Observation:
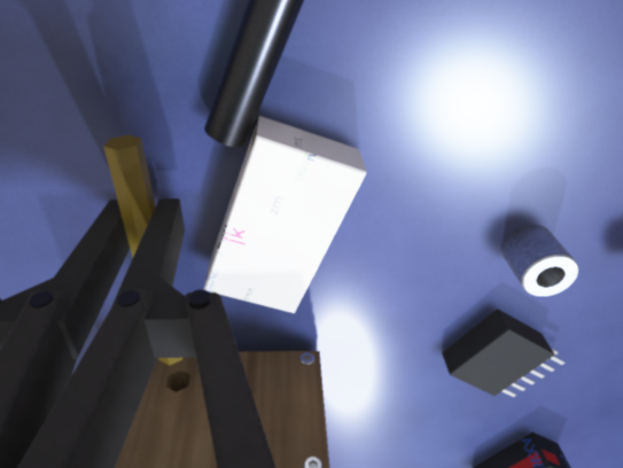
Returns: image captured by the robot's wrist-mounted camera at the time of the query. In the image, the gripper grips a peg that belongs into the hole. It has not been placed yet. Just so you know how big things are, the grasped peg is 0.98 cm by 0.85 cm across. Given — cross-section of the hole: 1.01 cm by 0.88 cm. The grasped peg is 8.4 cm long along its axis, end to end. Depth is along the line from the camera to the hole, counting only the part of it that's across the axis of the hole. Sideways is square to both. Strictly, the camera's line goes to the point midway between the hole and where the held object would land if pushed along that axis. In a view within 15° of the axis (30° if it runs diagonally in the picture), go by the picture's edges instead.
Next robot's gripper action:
It's lined up and straight, so slide it straight in.

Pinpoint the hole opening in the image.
(178,380)

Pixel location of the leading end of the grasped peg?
(172,354)

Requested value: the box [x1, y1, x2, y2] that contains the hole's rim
[166, 370, 190, 391]

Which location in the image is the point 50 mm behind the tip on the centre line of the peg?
(146,245)

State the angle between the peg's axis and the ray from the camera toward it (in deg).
42°

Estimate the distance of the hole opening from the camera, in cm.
18.9 cm

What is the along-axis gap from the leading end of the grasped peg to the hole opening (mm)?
15.4 mm

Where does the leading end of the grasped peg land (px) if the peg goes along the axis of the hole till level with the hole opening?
(178,380)

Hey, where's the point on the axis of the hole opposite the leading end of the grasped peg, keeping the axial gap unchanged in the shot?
(172,354)
